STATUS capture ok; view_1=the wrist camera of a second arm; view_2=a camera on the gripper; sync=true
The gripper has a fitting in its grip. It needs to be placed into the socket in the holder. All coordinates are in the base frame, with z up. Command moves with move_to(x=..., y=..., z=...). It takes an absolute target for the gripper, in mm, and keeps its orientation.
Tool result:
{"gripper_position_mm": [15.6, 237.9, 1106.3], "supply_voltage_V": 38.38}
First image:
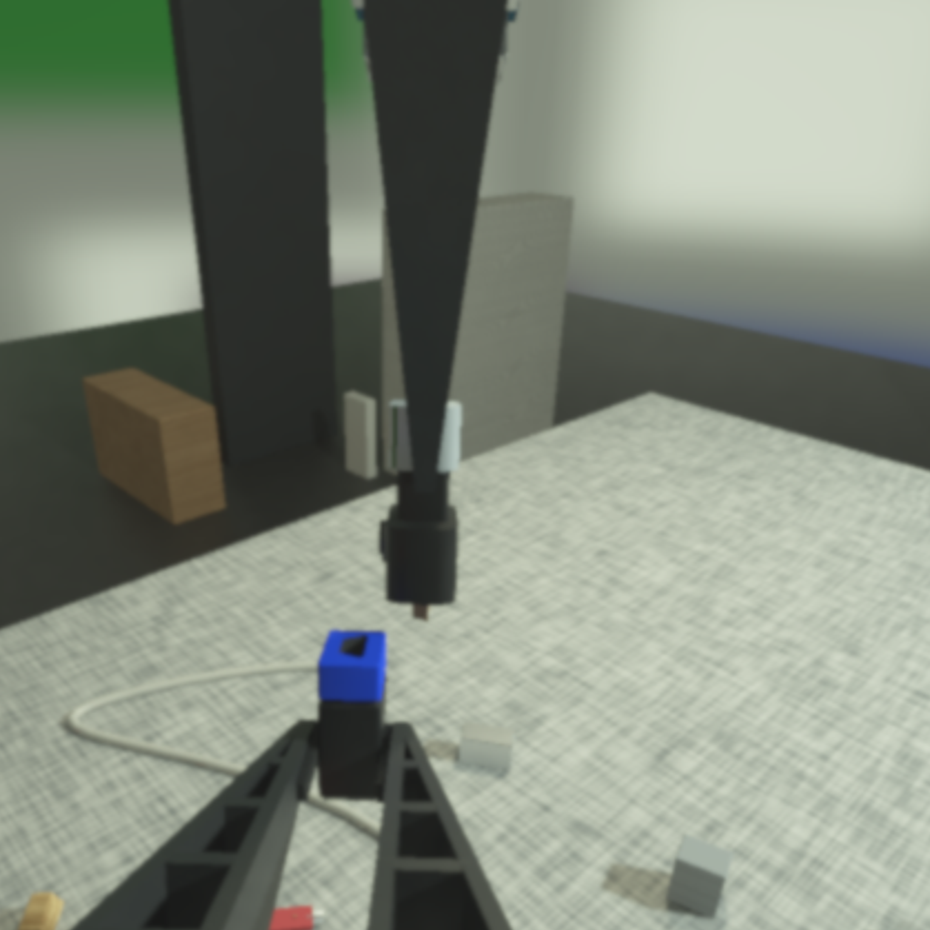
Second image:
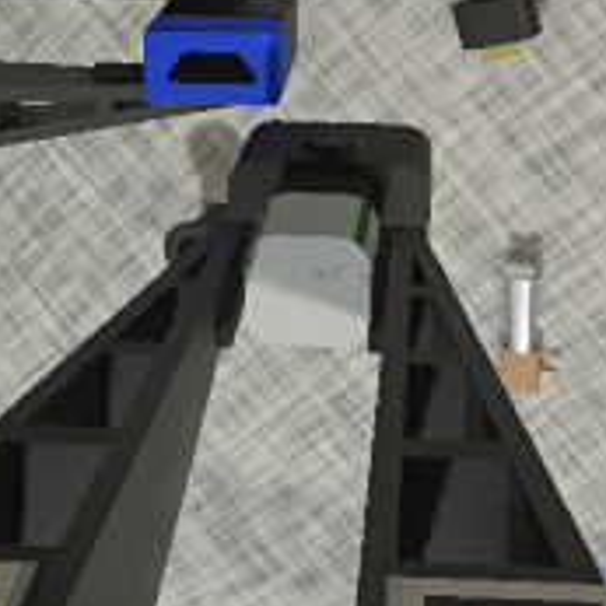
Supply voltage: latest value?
38.38 V
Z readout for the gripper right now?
1106.3 mm
